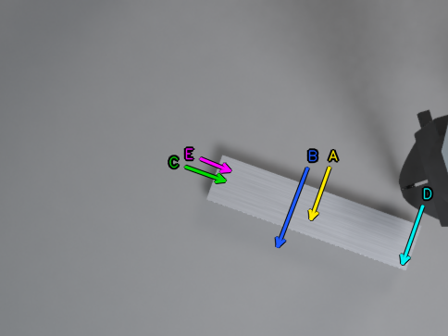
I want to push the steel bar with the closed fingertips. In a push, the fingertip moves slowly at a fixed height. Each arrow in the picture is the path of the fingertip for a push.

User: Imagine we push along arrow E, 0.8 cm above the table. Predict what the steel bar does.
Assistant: It slides along with almost no turn.
